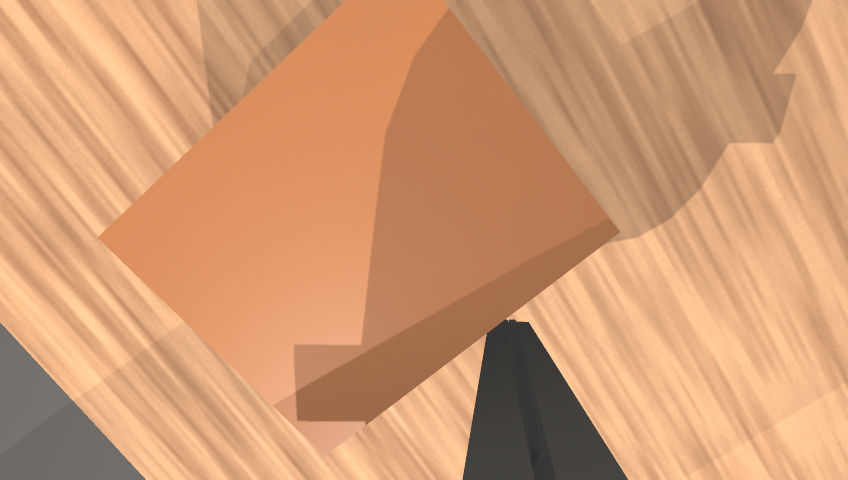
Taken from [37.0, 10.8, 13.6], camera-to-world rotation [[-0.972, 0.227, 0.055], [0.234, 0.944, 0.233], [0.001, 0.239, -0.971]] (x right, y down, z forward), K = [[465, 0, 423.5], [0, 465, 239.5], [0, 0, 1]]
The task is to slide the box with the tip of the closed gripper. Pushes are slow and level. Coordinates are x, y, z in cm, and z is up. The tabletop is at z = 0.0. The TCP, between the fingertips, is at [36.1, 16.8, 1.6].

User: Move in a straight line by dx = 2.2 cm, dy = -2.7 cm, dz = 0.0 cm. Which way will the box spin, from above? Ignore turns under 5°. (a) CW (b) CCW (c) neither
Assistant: a

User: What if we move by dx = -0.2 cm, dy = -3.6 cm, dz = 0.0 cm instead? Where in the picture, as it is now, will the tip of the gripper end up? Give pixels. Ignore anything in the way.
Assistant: [485, 209]
